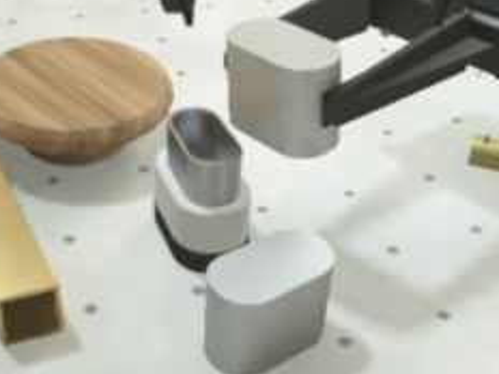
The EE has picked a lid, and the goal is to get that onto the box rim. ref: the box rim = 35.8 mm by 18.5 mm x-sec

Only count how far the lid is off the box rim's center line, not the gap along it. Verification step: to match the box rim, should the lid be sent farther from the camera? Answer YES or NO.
YES
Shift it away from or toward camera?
Away
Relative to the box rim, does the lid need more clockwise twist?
Yes.
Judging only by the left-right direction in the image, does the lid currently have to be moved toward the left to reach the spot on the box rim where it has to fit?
Yes
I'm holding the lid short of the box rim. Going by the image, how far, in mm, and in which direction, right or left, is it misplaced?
25.3 mm, right
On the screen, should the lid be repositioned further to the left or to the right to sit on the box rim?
It should be repositioned further to the left.
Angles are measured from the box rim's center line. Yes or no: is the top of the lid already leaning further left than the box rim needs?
yes
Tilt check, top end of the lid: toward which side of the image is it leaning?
Left
